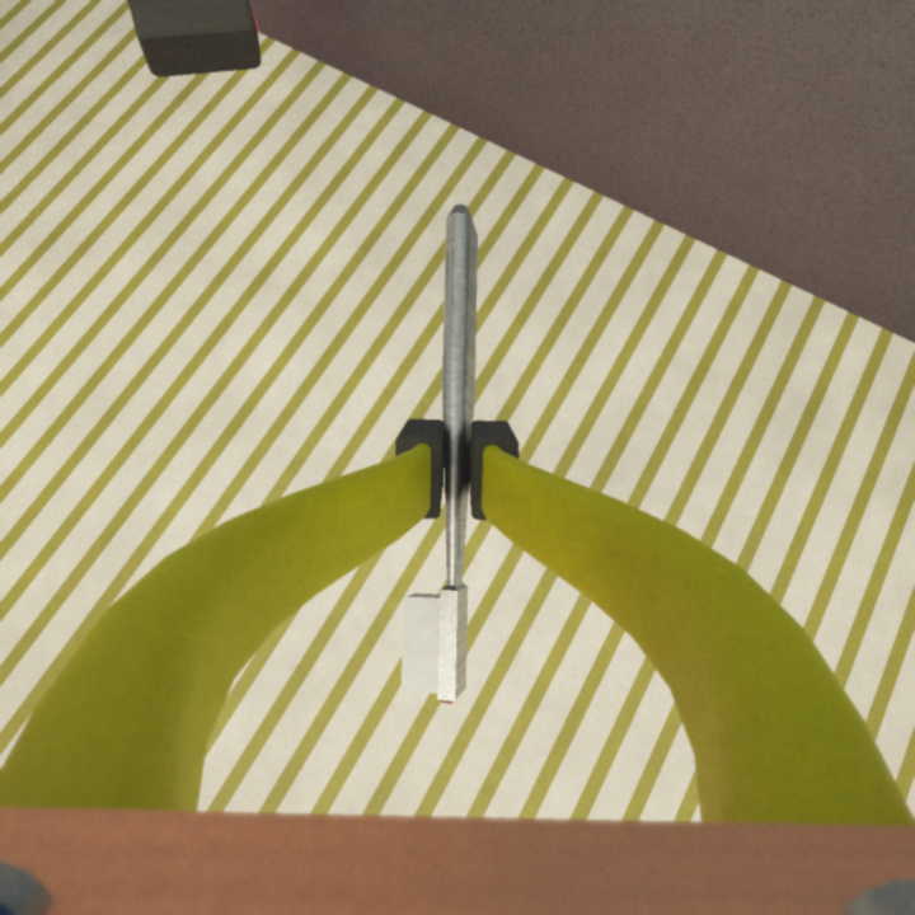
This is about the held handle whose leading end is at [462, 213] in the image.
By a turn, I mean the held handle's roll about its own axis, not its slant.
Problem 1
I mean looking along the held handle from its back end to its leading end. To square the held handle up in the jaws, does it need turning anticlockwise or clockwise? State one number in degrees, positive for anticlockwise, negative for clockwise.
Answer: -14
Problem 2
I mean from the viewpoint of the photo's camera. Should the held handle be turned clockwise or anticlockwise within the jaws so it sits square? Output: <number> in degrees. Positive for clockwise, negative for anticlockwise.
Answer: 14
